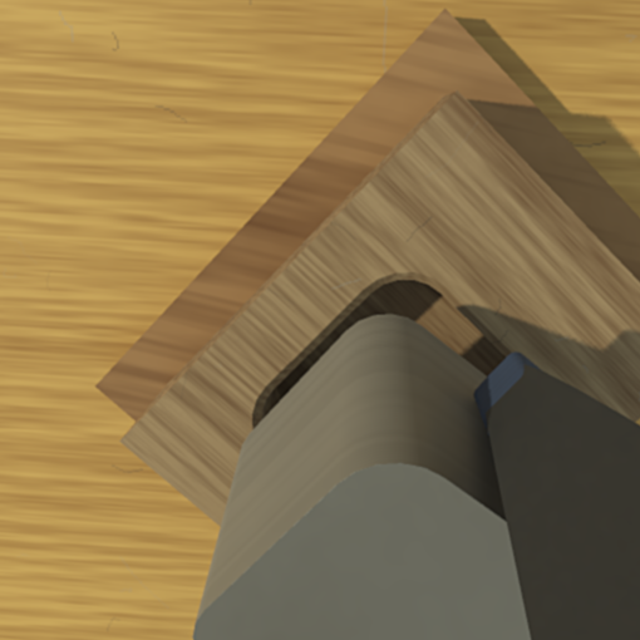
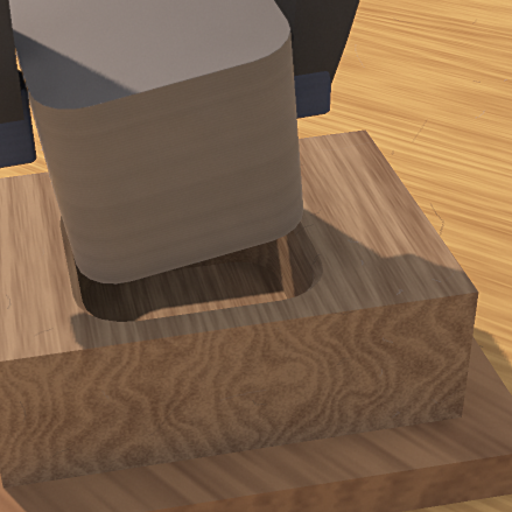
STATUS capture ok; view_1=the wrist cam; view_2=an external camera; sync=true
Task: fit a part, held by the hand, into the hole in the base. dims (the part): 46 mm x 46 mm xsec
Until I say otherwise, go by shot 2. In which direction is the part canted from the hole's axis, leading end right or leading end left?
right
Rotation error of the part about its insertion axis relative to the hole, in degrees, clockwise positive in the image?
-3.9
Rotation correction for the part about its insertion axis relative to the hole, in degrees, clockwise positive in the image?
+3.9
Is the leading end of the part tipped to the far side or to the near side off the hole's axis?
far side
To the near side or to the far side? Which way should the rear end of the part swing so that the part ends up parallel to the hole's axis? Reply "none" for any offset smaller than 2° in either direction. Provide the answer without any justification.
far side
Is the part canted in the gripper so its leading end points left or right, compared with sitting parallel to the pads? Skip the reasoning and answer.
right
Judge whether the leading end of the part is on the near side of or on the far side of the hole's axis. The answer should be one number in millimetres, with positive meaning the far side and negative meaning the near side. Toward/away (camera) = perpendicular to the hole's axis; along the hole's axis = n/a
0.9
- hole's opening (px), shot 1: (405, 423)
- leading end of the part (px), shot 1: (393, 453)
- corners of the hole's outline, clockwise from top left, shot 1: (240, 423), (406, 260), (573, 424), (404, 567)
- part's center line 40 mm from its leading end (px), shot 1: (403, 633)
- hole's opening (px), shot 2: (185, 242)
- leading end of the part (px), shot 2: (171, 190)
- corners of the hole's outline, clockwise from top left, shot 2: (63, 202), (268, 174), (326, 288), (87, 322)
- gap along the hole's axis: 12.1 mm
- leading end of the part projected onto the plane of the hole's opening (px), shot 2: (174, 240)
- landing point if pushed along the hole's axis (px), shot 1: (393, 426)
